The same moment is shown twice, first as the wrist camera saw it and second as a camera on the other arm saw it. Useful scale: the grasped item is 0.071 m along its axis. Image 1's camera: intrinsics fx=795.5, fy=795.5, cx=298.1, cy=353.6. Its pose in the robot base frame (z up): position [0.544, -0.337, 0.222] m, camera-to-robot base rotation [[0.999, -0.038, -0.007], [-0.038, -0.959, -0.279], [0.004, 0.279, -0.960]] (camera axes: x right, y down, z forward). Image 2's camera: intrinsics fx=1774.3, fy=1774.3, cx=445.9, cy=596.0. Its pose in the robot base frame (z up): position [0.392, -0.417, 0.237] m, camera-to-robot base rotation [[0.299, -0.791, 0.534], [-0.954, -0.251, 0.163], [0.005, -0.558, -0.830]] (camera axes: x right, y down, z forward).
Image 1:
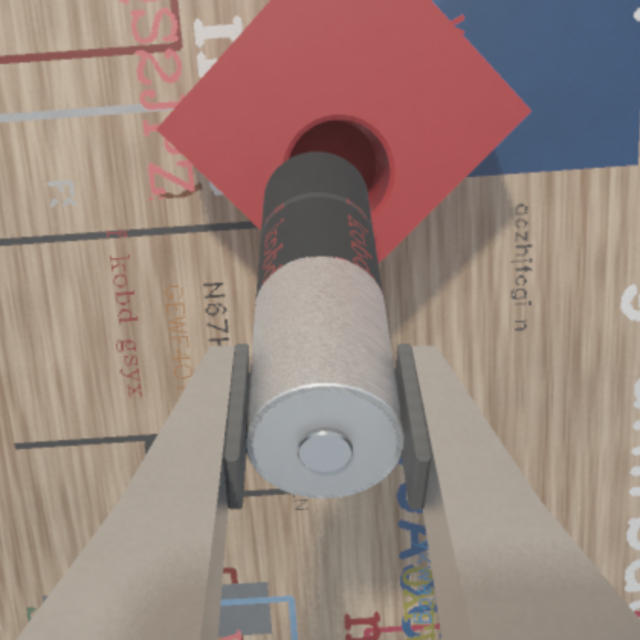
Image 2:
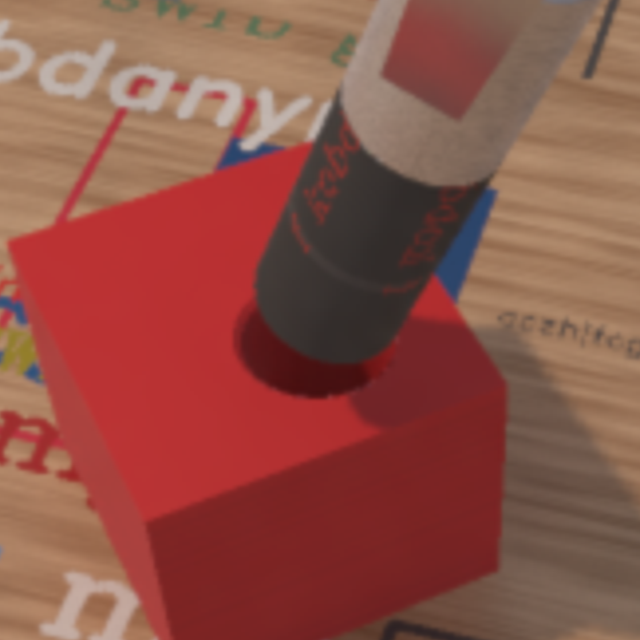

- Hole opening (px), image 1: [338, 173]
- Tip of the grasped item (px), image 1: [315, 200]
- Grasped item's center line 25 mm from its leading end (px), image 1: [318, 266]
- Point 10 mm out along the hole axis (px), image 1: [341, 176]
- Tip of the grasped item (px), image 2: [328, 298]
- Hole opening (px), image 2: [318, 334]
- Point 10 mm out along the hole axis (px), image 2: [314, 285]
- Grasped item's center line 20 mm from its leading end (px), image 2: [374, 210]
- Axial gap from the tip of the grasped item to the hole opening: 14.1 mm
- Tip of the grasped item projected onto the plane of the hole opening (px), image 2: [333, 367]
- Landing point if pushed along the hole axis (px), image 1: [314, 194]
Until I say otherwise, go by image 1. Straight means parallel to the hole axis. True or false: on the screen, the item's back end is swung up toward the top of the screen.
False
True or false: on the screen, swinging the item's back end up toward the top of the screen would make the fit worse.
False
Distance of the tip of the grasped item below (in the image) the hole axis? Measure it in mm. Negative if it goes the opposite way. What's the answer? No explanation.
4.4
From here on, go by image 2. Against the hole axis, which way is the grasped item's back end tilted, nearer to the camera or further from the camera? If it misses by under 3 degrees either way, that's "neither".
Nearer
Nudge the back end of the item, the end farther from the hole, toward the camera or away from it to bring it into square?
Away from it
